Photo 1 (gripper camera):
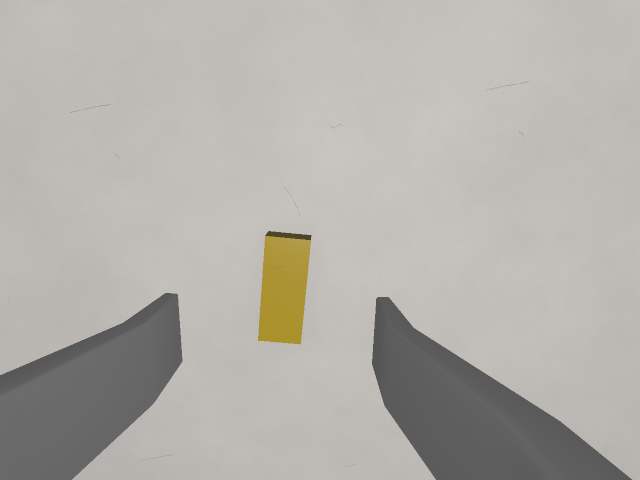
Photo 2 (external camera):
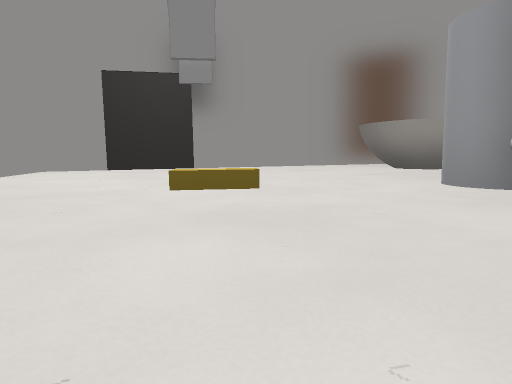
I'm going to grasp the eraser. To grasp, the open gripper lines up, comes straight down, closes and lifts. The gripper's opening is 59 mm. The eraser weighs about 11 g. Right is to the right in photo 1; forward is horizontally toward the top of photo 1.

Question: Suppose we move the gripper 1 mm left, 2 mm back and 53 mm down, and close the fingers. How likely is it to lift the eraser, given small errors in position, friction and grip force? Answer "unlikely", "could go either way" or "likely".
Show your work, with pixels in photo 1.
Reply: Open fingertips: [222, 276] and [351, 279]
Their height above the table: 17 mm
Way in: clear.
Between the pads: nothing. They close 5 mm short of it.
Answer: unlikely

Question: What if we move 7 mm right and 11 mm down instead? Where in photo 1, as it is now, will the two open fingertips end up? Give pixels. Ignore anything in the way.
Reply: [214, 312] and [388, 315]

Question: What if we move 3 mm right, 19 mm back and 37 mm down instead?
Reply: [226, 329] and [365, 331]

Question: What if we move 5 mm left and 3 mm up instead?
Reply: [160, 333] and [360, 336]

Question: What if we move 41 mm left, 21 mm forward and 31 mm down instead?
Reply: [97, 239] and [255, 242]
